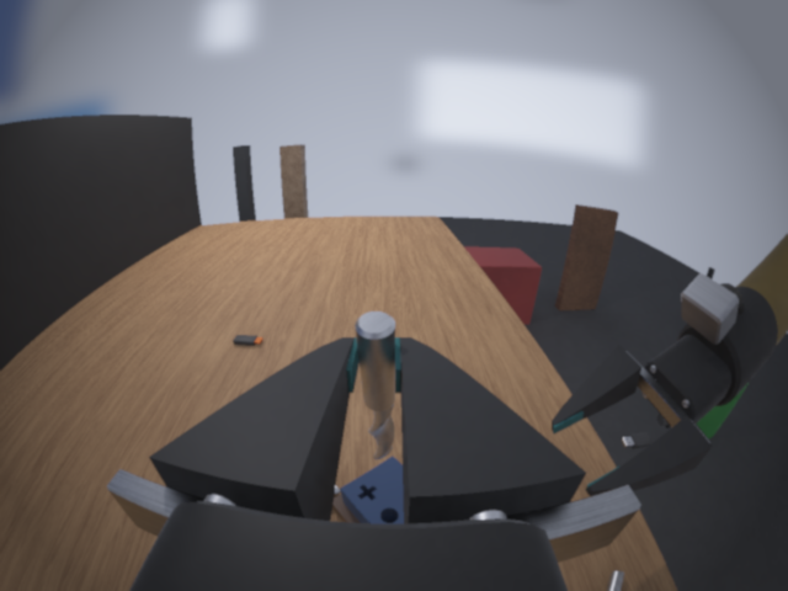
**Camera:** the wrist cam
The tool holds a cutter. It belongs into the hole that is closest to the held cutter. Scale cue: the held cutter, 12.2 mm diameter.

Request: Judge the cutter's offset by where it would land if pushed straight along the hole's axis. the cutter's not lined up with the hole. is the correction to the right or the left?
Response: to the right
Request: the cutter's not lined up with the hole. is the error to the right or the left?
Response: to the left
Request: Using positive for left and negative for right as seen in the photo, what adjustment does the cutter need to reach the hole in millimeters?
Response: -3 mm
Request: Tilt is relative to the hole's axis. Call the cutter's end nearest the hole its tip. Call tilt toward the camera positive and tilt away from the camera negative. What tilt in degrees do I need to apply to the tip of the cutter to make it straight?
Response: +11°
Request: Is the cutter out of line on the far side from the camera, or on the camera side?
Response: On the far side from the camera, 5 mm.
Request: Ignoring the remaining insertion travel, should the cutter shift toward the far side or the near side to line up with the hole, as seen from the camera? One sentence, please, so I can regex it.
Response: It should shift toward the near side.
